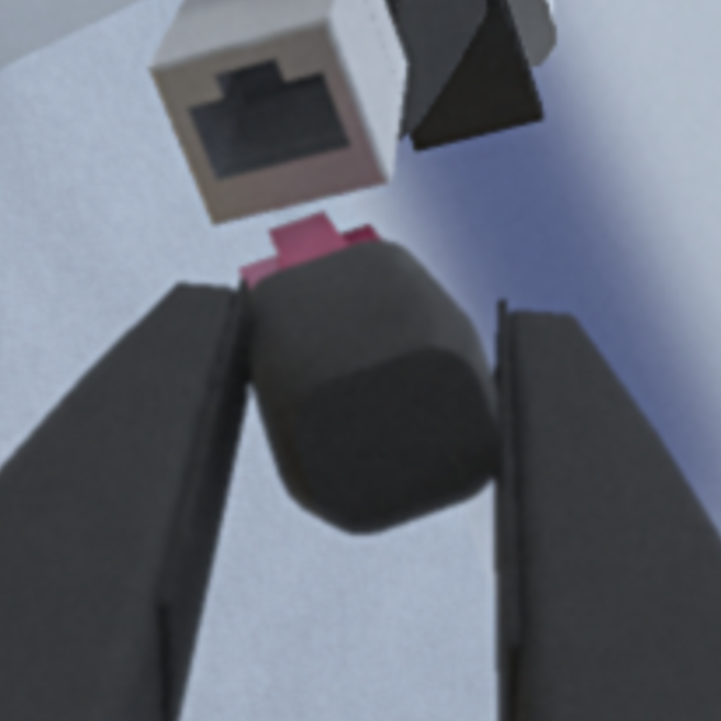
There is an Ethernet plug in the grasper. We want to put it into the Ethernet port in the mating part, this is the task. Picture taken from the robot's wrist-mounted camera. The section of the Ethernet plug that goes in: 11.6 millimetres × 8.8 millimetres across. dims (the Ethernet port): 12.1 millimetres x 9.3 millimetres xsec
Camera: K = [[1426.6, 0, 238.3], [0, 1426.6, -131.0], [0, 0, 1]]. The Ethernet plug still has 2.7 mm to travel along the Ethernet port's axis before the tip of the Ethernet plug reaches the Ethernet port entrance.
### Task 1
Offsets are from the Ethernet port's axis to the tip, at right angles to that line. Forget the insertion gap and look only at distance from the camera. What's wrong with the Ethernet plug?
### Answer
Too far from the camera.
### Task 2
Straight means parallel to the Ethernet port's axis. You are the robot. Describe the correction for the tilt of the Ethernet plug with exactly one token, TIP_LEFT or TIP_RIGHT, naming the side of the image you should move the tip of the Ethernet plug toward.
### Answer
TIP_RIGHT
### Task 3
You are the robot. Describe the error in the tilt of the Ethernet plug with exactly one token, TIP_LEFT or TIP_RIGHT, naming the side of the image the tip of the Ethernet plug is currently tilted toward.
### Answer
TIP_LEFT
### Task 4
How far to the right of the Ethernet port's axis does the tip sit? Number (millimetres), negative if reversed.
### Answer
7
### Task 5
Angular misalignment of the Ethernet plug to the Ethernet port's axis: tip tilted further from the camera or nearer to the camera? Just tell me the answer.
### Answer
further
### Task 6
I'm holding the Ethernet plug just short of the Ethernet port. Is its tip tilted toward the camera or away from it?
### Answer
Away from the camera.
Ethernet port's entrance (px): x=268, y=127
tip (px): x=315, y=282
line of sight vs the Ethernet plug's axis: 15 degrees
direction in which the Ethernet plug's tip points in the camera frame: [-0.07, 0.05, 1.00]
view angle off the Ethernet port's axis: 29 degrees
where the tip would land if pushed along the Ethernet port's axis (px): x=319, y=264
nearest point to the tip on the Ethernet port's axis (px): x=263, y=142
